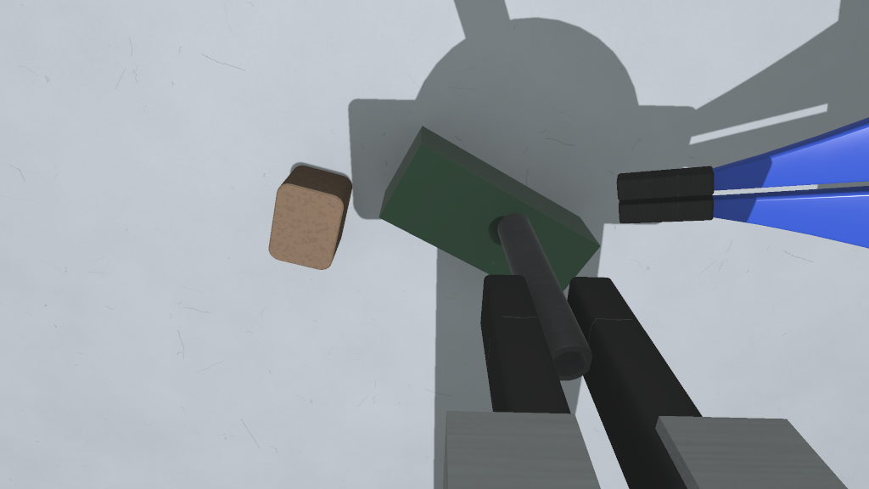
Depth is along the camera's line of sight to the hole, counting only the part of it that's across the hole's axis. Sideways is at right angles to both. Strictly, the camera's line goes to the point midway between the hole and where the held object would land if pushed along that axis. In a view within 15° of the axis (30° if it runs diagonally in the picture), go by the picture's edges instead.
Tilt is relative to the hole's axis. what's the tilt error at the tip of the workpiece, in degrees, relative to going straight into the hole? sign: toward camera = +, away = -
+5°

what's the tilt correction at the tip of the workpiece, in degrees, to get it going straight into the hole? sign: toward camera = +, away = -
-5°

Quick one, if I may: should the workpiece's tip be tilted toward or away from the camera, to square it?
Away

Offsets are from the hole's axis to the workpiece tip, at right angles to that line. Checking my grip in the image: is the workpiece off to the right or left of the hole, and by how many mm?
Right, 3.7 mm

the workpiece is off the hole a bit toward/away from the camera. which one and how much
toward, 4.2 mm
